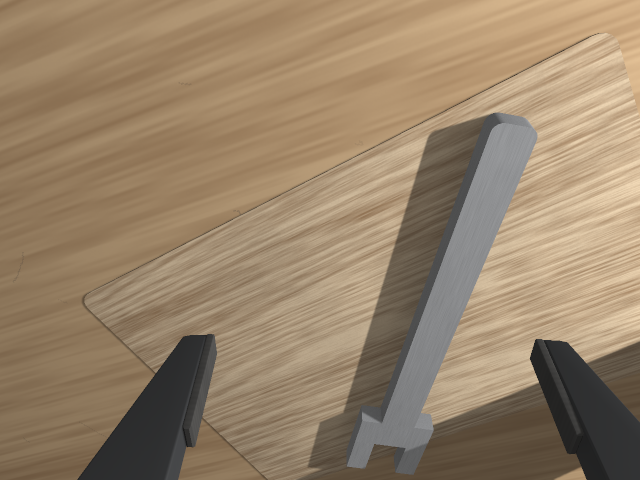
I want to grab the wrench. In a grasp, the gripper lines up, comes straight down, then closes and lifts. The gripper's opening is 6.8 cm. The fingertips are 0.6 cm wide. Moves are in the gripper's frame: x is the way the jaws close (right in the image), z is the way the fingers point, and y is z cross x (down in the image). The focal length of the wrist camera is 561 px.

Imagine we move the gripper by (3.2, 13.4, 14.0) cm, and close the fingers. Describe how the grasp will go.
It's held firmly, and lifts cleanly.

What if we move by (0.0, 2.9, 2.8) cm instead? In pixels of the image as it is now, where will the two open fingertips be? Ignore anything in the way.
(242, 347) and (480, 351)

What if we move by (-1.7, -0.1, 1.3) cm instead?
(153, 300) and (443, 304)

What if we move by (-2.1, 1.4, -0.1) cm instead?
(128, 387) and (425, 392)

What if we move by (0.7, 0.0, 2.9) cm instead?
(263, 264) and (527, 268)

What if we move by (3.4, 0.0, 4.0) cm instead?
(363, 240) and (612, 244)
